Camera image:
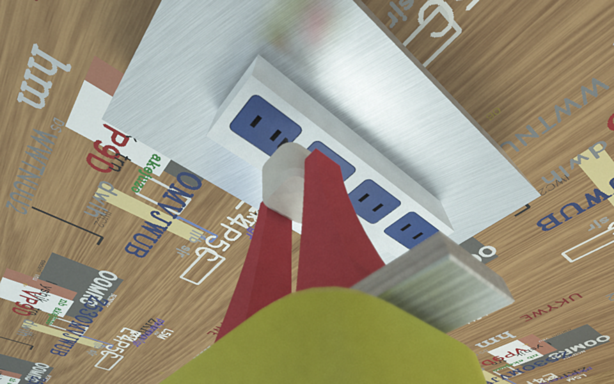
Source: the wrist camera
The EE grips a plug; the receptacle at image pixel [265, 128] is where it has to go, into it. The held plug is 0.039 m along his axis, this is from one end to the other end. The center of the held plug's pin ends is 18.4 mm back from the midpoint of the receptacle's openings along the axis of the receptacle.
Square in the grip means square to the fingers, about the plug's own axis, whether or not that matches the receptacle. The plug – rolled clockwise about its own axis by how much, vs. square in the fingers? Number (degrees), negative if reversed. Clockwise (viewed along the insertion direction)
1.0
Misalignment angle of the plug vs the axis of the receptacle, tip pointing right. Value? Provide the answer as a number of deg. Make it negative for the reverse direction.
-5.9
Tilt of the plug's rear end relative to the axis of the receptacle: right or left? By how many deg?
5.9° right
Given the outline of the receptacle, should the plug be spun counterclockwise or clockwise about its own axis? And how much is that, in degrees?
0.8° counterclockwise
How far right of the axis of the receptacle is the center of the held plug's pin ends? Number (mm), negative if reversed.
14.6
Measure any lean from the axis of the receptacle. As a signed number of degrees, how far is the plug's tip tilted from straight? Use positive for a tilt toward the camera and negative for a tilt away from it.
-1.9°
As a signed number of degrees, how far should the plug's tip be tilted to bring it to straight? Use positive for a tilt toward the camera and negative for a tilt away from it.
+1.9°
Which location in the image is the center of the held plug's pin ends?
(292, 149)
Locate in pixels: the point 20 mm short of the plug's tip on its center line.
(296, 172)
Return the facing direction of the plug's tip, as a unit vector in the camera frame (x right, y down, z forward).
[-0.11, -0.62, 0.78]
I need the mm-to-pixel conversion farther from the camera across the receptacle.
1.7
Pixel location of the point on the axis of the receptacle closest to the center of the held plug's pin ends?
(262, 147)
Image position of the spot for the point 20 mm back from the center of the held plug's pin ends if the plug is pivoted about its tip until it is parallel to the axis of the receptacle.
(291, 173)
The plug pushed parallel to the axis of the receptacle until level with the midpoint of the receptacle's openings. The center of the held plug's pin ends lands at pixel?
(293, 130)
